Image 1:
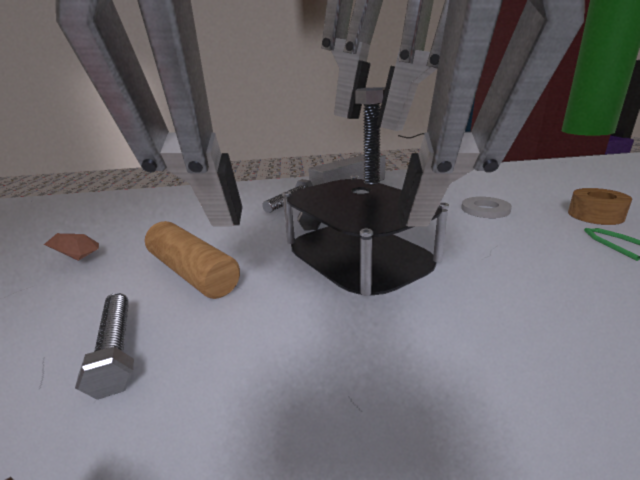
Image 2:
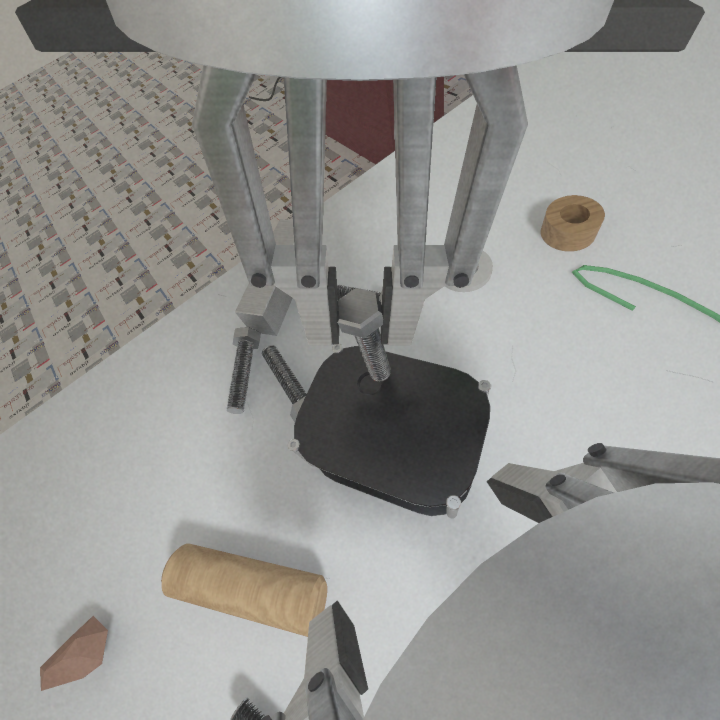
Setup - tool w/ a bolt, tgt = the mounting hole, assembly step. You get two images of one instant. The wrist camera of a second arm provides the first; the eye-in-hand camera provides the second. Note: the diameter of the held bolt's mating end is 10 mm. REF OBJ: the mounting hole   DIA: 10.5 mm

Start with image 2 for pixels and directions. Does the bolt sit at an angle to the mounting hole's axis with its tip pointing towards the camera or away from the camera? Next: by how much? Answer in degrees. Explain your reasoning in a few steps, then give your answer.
Tip at [380, 372]
50 mm back along its center line: [358, 309]
If it were straight, that would be at [360, 309]
The difference has a component of 1.4 px away from the camera
At about 2.29 px/mm, that's 1.4 / 2.29 = 0.6 mm
Its rear end leans asin(0.6 / 50) = 1° that way, so its tip points towards the camera
=> Towards, 1°
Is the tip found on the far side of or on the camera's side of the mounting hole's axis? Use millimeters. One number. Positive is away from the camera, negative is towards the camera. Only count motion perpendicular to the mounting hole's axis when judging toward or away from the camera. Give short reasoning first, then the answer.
Image 2: tip at [380, 372], mounting hole at [370, 383]
Image 1: tip at [371, 182], mounting hole at [361, 190]
Let g be the gap along the axis, d the offset away from image 2's camera, and s the offset to the right in image 2
s ≈ 6.2 mm
In image 2 it looks 2.9 mm out along the axis: 0.44 g + 0.9 d - 0.03 s = 2.9
In image 1 it looks 4.5 mm out along the axis: 0.95 g + 0.3 d - 0.07 s = 4.5
Solving: g = 4.9 mm, d = 1.1 mm
=> 1.1
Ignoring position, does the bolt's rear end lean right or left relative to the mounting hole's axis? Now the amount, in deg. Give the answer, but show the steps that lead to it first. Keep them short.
Tip at [380, 372]
50 mm back along its center line: [358, 309]
If it were straight, that would be at [360, 309]
The difference has a component of 1.7 px left
At about 2.85 px/mm, that's 1.7 / 2.85 = 0.6 mm
Its rear end leans asin(0.6 / 50) = 1° that way, so its tip points right
=> Left, 1°
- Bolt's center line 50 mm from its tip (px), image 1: [372, 91]
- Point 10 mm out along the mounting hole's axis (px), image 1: [361, 173]
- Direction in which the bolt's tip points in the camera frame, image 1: [0.06, 0.91, 0.42]
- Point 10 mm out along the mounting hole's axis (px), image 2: [366, 373]
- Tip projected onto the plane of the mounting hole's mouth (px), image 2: [381, 376]
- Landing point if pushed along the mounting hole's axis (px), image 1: [371, 190]
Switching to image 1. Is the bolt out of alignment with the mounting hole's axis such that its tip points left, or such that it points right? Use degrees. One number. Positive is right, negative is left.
1
